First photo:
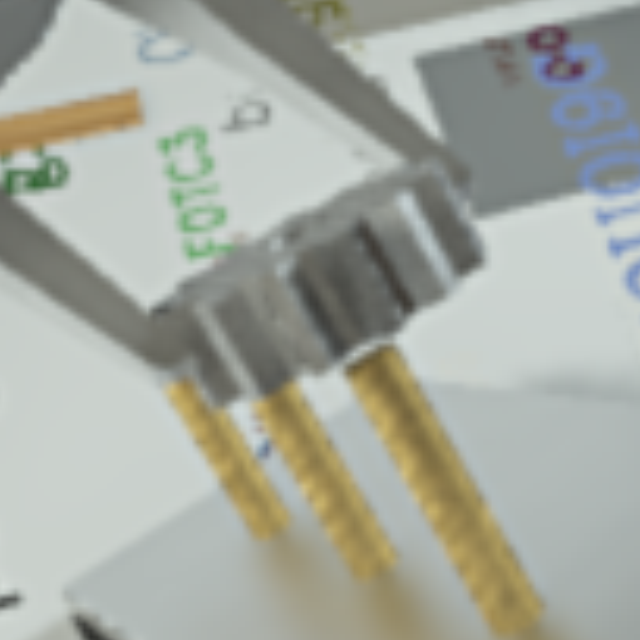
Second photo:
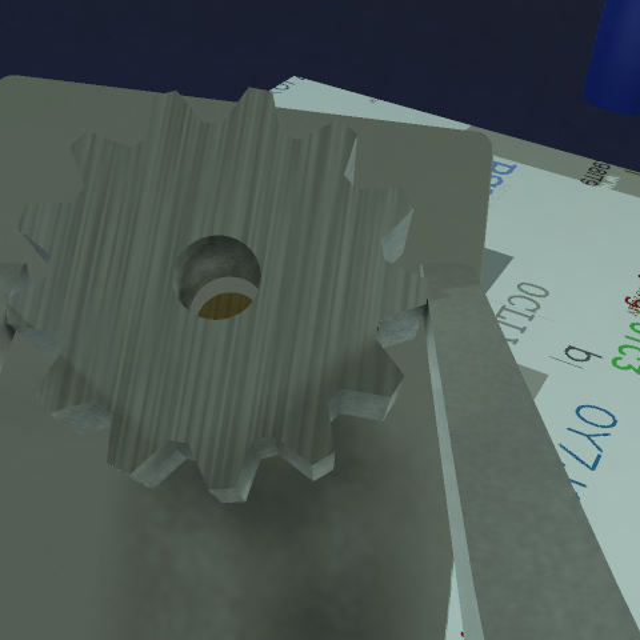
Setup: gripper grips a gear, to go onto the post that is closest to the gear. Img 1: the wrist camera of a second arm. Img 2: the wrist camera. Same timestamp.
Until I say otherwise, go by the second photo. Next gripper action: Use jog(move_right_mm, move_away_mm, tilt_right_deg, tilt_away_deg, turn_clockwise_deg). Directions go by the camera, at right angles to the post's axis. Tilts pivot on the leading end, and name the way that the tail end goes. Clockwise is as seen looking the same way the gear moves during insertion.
jog(-0.3, 0.1, 0, 0, 0)
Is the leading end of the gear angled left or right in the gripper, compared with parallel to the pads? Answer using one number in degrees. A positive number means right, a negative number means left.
0
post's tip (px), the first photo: x=368, y=357
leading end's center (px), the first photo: x=348, y=326
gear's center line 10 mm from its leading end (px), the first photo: x=316, y=269
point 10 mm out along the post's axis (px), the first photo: x=336, y=301
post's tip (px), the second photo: x=230, y=325
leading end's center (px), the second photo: x=228, y=314
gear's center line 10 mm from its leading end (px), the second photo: x=221, y=292
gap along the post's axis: 5.7 mm
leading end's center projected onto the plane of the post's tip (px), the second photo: x=232, y=325
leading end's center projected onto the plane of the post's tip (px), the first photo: x=367, y=358
